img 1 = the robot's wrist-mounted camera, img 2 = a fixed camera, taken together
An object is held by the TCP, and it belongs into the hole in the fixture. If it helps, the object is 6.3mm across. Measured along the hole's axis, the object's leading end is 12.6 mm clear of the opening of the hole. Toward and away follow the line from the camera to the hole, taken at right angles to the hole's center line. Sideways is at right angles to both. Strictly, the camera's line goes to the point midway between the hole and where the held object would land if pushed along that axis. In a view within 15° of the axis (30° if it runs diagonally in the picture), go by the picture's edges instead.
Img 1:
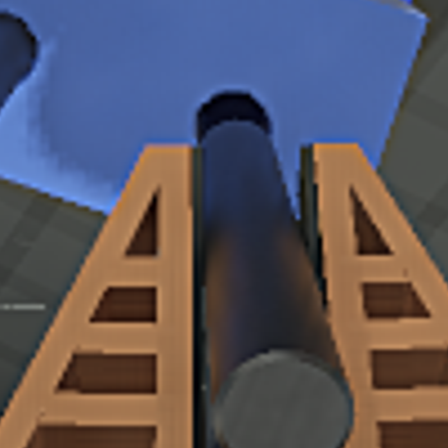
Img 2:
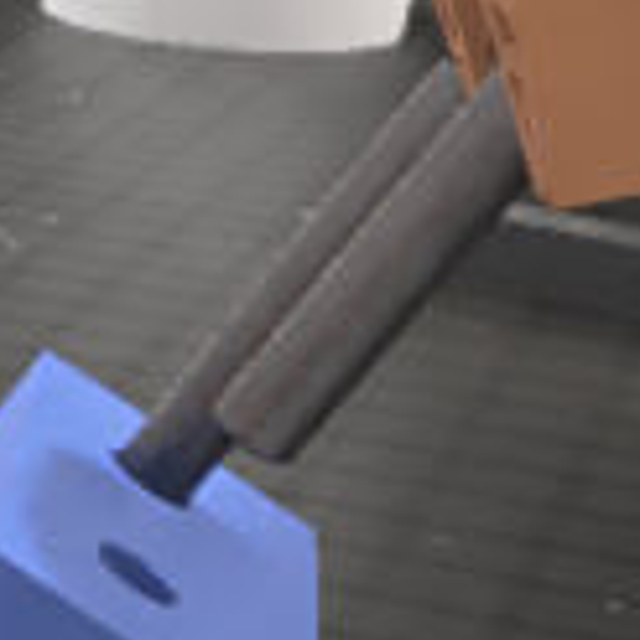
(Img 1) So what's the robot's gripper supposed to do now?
It's lined up and straight, so guide it straight in.
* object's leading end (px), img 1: (236,156)
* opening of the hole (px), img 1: (232,128)
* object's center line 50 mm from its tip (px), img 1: (269,336)
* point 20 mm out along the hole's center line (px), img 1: (240,173)
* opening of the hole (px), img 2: (137,573)
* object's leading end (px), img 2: (248,439)
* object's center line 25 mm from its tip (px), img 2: (491,151)
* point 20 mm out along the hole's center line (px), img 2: (319,357)
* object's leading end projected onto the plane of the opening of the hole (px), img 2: (136,572)
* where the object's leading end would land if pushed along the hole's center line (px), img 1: (231,130)
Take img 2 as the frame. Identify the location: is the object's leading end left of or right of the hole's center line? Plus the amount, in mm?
left, 0.1 mm
